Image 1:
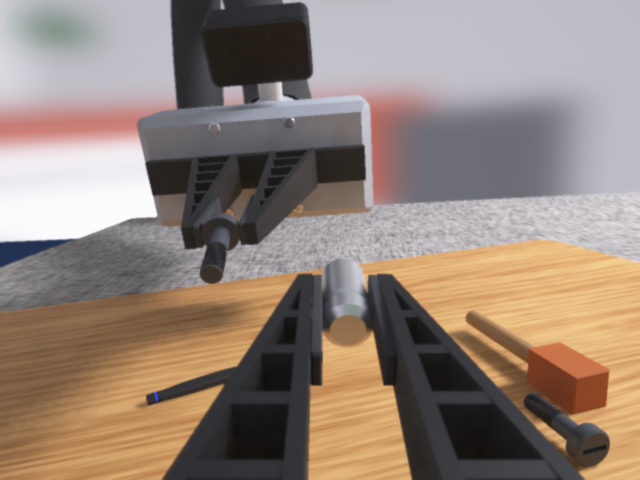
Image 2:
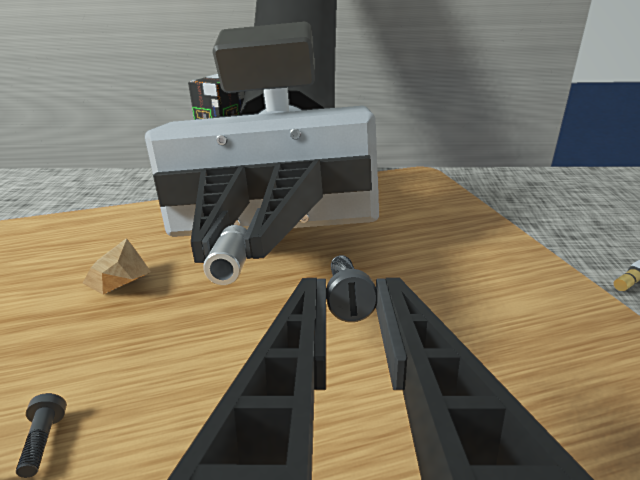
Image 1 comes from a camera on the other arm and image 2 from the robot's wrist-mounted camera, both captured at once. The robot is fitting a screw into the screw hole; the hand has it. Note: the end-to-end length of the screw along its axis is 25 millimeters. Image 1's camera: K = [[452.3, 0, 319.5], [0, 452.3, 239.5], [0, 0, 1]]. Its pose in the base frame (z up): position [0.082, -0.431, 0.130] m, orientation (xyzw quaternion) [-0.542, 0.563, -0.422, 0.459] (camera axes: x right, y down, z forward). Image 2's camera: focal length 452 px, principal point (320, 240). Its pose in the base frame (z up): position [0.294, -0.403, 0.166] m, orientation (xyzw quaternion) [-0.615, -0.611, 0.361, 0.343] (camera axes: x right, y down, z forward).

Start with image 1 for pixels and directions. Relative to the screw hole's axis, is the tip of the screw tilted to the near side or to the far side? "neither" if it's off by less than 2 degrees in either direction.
Far side
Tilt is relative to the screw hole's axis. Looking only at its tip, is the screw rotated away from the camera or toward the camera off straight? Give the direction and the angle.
Away from the camera, 6°
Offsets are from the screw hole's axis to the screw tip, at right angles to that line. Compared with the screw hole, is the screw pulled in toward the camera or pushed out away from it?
Pushed out
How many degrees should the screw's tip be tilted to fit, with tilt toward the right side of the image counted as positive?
-6°
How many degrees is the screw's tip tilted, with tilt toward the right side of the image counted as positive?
6°
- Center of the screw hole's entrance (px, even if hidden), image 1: (342, 276)
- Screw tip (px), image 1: (210, 274)
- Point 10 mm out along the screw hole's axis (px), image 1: (340, 260)
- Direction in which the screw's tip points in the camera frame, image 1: [0.08, 0.48, -0.87]
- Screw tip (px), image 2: (341, 265)
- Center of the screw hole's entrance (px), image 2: (221, 269)
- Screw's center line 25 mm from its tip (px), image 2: (352, 299)
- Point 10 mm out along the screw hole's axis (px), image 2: (213, 286)
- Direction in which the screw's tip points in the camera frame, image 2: [-0.05, -0.24, 0.97]
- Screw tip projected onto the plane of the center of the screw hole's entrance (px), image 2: (341, 262)
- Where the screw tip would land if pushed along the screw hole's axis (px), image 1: (209, 278)
